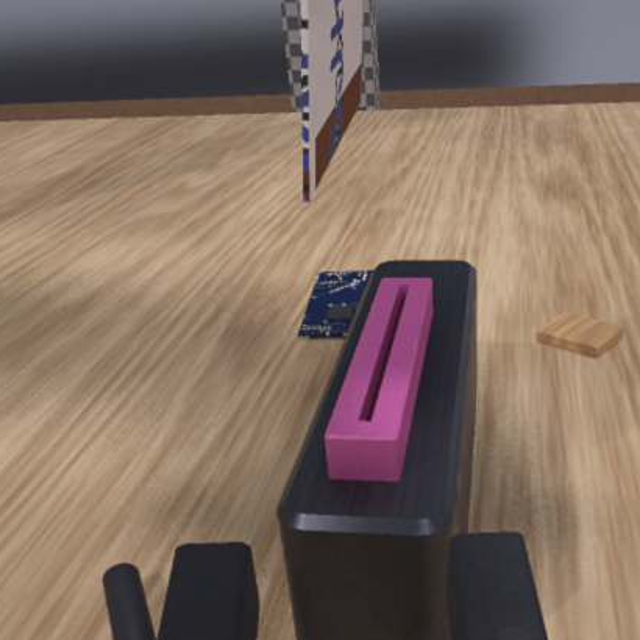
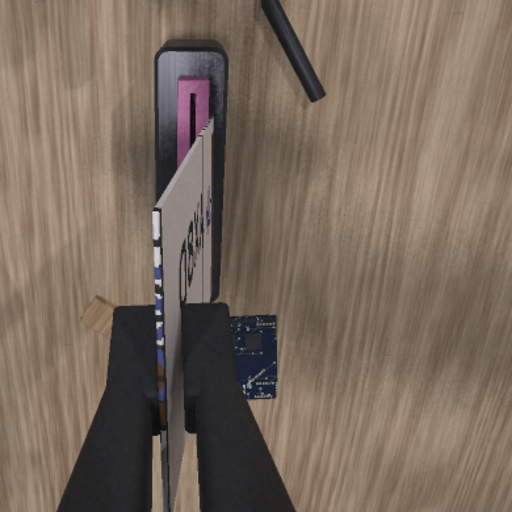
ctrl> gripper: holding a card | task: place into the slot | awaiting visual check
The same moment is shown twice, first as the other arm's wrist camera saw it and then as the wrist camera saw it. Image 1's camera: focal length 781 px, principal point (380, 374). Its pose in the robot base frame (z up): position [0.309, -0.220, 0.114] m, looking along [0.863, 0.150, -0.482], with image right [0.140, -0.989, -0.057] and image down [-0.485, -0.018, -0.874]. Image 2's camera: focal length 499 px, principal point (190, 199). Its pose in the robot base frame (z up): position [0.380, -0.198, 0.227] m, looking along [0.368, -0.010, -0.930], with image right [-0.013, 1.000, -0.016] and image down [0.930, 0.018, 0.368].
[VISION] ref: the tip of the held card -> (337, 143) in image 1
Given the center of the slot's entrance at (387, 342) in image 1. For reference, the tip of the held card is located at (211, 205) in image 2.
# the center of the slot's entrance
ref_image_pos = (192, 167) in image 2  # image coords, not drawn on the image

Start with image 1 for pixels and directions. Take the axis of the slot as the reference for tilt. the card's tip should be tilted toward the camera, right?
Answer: yes
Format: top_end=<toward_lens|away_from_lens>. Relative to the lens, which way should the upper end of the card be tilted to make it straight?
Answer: top_end=away_from_lens
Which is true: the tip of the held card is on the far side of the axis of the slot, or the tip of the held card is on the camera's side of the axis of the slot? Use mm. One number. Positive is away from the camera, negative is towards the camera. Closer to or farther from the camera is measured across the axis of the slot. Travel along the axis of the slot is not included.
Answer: 1.1
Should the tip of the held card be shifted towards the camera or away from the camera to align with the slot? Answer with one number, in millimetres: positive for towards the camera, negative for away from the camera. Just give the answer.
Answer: 1.1
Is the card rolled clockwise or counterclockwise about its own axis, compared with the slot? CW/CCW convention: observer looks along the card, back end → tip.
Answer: counterclockwise
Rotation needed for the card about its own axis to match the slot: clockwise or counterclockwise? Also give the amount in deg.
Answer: clockwise, 2 degrees
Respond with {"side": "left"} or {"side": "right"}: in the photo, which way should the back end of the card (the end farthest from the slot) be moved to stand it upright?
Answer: {"side": "left"}
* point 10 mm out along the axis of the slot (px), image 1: (384, 292)
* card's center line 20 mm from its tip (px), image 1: (338, 12)
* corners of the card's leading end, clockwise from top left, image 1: (355, 103), (360, 103), (311, 199), (305, 199)
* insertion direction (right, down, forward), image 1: [0.06, 0.87, 0.48]
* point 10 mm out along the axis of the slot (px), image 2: (191, 176)
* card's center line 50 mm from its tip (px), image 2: (191, 278)
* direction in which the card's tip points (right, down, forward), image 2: [0.12, -0.30, 0.95]
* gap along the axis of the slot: 36.7 mm
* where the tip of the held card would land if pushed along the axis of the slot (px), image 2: (209, 168)
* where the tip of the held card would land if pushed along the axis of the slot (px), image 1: (353, 341)
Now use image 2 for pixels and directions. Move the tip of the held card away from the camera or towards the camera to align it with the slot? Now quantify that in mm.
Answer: towards, 0.1 mm
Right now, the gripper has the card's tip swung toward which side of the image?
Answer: Right
